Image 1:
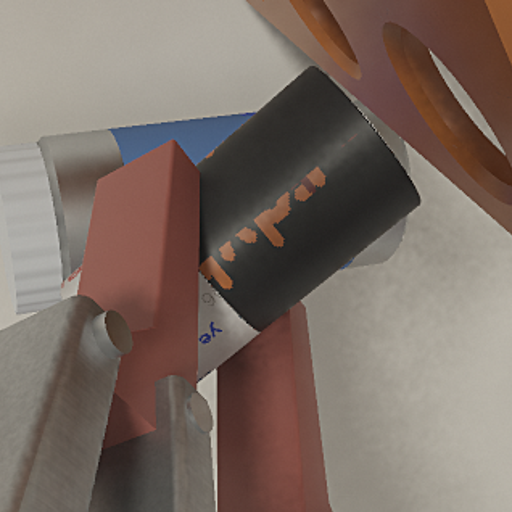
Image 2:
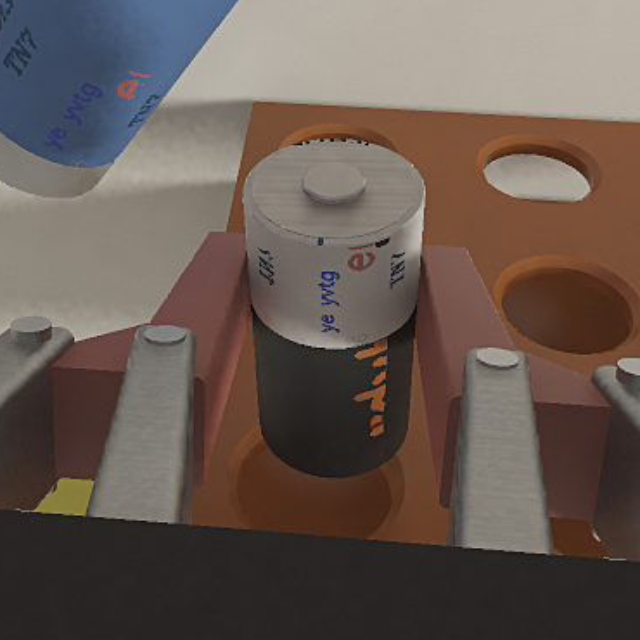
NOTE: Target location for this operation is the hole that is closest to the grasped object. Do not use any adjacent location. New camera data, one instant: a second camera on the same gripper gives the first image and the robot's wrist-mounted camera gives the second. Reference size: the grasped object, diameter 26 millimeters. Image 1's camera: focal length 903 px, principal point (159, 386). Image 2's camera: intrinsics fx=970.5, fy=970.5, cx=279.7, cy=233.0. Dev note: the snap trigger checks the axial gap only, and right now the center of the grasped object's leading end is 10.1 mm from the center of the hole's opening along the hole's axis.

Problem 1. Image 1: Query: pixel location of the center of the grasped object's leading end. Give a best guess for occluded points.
(366, 134)
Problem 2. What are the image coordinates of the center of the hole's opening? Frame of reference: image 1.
(448, 116)
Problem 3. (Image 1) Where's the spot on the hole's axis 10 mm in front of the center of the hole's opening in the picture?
(390, 160)
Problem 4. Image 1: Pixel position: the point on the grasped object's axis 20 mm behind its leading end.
(260, 223)
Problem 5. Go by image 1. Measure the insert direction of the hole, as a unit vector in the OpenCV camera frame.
[0.79, -0.58, -0.20]
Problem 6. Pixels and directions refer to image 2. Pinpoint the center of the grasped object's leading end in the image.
(333, 418)
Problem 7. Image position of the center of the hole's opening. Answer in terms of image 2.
(315, 477)
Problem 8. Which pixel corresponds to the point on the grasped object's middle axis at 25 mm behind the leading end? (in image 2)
(333, 314)
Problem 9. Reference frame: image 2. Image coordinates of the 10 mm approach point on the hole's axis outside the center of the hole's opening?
(317, 440)
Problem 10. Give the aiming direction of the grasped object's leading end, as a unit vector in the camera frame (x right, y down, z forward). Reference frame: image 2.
[0.03, 0.78, 0.62]
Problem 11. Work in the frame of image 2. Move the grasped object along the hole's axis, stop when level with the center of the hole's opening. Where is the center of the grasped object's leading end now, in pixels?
(331, 456)
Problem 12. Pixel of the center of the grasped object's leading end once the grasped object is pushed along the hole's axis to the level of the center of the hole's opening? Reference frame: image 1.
(424, 89)
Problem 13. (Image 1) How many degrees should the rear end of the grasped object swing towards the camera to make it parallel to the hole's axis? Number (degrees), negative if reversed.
1
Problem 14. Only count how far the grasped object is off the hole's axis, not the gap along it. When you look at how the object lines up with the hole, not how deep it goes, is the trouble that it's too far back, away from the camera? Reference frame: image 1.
Yes
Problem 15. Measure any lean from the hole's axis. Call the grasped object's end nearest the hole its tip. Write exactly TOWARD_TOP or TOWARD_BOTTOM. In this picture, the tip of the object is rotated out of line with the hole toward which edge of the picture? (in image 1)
TOWARD_TOP
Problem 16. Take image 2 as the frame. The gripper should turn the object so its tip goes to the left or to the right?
So the tip goes to the left.
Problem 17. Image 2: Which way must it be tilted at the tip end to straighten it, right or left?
left
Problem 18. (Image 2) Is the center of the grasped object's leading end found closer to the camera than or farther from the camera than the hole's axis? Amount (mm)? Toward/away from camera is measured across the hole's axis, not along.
5 mm farther
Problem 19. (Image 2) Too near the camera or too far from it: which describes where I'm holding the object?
Too far from it.
